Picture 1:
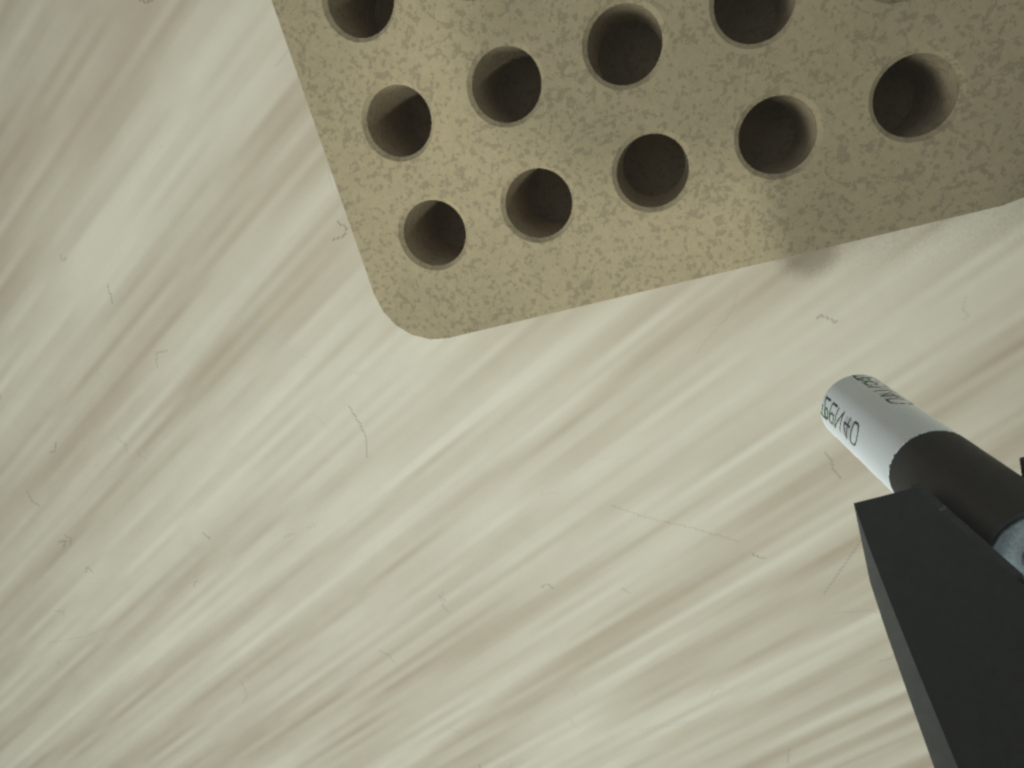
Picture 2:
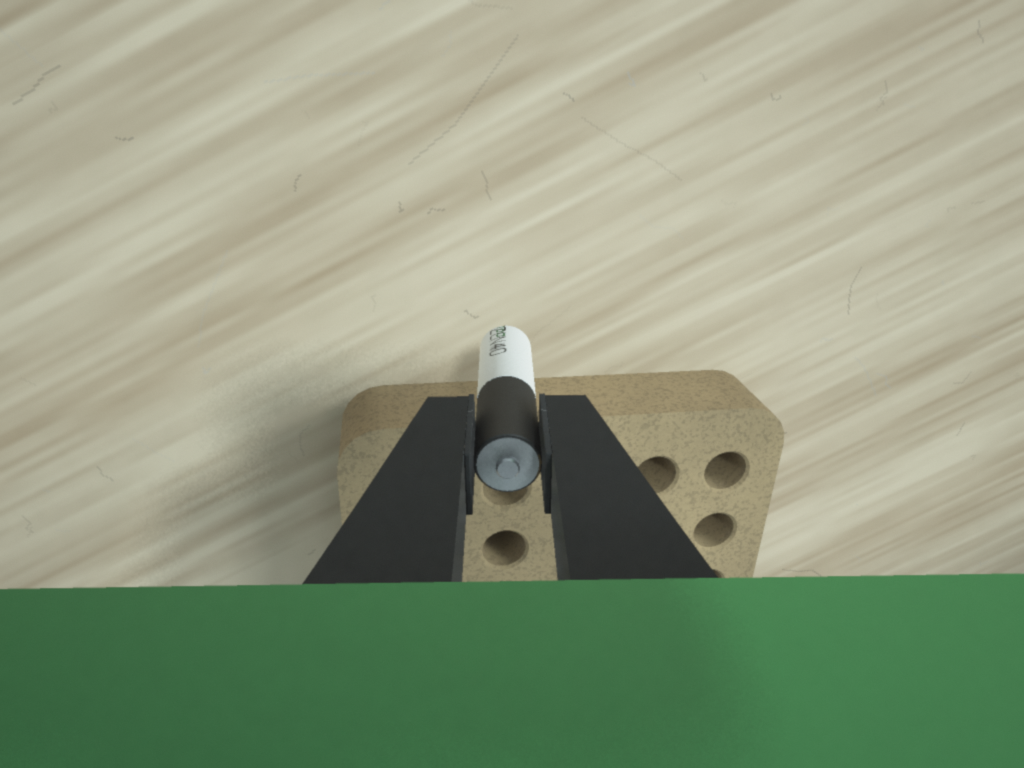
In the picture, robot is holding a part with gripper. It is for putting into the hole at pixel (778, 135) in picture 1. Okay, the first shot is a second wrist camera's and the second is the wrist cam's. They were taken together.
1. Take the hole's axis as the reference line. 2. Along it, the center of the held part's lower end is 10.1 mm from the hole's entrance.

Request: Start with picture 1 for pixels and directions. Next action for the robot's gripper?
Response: Tilt the part's back end 8 deg to the left and 3 deg toward the bottom of the picture, pivoting on its tip. Shift the part 14.8 mm to the left and 39.4 mm toward the top of the picture. Then push it straight in.
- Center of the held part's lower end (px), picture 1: (854, 406)
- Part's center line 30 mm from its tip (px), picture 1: (960, 492)
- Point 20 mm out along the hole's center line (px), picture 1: (801, 137)
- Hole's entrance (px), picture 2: (506, 488)
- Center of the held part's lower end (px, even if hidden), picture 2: (505, 348)
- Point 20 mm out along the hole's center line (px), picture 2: (520, 539)
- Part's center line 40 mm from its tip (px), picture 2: (507, 450)
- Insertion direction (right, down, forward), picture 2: [-0.17, -0.44, 0.88]
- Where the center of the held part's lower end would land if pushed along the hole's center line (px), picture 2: (498, 330)
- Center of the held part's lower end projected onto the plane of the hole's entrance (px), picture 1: (839, 383)

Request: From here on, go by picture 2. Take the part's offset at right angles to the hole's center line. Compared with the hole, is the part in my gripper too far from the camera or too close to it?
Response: It's too close to the camera.

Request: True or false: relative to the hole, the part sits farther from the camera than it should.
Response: False
